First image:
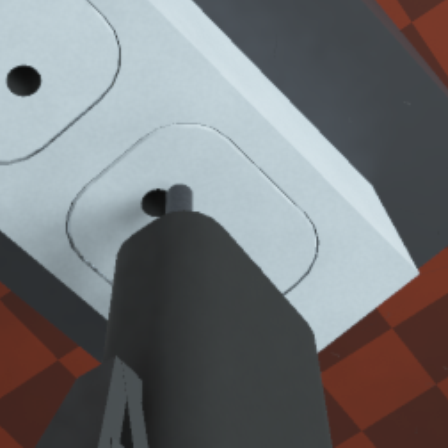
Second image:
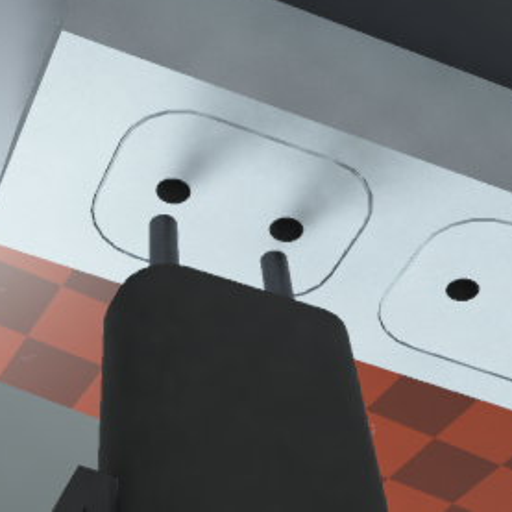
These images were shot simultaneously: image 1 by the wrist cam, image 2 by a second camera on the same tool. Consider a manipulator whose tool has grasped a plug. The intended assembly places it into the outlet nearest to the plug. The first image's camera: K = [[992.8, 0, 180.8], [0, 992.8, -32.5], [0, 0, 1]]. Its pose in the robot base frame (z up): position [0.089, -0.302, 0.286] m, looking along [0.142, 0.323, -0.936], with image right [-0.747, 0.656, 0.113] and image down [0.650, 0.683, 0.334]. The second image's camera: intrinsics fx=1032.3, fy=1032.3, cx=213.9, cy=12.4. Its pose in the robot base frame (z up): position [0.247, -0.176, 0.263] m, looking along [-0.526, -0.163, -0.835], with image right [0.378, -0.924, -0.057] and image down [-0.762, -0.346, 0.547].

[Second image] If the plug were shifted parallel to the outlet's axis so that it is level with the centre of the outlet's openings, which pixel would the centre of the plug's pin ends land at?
(220,227)
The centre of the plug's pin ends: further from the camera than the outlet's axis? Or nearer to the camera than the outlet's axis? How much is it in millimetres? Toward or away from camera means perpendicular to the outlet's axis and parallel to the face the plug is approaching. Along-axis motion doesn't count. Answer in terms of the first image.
nearer, 1.9 mm
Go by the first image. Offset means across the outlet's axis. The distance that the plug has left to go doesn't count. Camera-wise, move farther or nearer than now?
Farther
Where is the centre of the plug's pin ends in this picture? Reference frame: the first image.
(215,233)
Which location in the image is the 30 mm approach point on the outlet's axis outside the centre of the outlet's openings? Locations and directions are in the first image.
(221,363)
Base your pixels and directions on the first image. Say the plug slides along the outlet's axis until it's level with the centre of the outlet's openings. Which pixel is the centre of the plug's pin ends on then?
(212,223)
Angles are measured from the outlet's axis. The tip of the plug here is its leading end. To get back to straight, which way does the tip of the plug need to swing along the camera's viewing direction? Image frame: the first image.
Toward the camera
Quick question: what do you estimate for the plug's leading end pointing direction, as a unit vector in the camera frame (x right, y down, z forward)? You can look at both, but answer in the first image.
[0.02, -0.33, 0.94]
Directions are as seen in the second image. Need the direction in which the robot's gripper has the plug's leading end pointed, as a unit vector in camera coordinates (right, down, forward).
[-0.06, -0.50, 0.86]
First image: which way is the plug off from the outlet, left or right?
right
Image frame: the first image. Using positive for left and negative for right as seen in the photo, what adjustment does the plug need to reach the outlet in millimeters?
+3.4 mm
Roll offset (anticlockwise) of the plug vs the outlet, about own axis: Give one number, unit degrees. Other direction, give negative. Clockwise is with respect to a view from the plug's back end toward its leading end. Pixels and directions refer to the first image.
-3.5
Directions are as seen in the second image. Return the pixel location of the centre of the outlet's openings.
(230,210)
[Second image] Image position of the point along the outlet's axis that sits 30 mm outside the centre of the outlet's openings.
(220,372)
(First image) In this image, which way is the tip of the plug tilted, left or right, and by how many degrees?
Right, 7.4 degrees
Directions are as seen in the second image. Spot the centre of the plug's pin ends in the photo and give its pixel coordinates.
(219,240)
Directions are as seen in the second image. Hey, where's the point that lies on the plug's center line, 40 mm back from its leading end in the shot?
(240,468)
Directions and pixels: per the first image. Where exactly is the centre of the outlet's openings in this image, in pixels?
(194,237)
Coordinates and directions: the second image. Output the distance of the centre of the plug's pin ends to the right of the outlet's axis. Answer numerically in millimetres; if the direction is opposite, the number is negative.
-1.4
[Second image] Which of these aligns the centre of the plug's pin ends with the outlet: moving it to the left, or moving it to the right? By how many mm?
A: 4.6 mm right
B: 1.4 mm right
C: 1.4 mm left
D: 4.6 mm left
B
